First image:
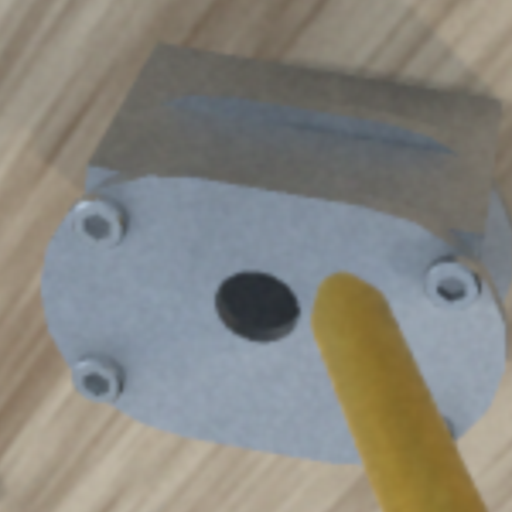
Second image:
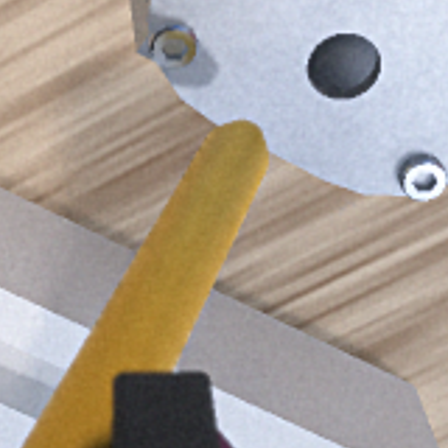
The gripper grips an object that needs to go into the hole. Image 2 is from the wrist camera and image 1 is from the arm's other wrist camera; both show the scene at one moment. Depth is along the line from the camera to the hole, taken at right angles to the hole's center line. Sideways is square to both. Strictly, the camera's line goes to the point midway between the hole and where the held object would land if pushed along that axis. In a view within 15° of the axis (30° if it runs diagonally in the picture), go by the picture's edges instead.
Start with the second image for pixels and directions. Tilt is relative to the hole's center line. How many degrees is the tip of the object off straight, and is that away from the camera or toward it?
12°, away from the camera

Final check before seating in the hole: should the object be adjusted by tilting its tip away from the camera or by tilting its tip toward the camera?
It should be adjusted by tilting its tip 12° toward the camera.

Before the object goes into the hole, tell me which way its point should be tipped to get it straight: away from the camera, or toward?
Toward

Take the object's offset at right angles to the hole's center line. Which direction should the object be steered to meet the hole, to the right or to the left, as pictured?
It should be steered to the right.

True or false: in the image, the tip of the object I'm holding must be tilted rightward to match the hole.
False

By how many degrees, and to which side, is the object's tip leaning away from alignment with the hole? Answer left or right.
17 degrees, right
